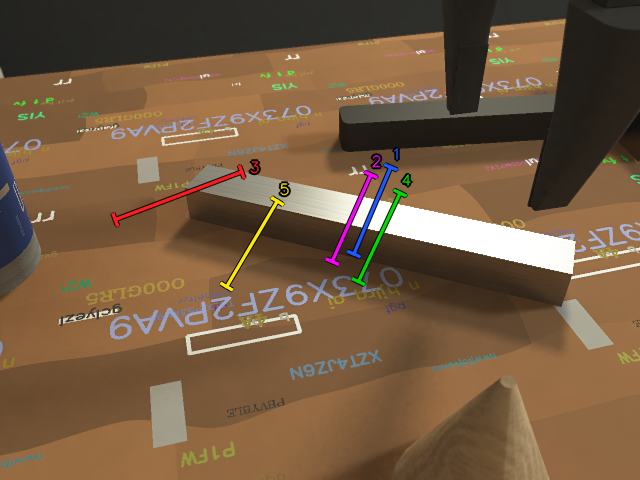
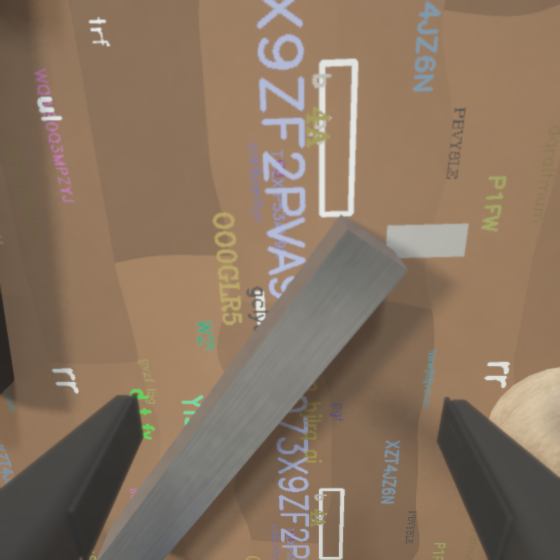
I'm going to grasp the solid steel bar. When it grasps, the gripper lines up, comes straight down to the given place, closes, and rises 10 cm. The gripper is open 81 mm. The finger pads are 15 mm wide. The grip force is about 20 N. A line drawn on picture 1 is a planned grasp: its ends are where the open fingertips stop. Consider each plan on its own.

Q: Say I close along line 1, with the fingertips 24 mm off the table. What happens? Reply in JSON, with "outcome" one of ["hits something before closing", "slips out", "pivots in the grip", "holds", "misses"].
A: {"outcome": "misses"}

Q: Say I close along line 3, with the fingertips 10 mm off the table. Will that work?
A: No.
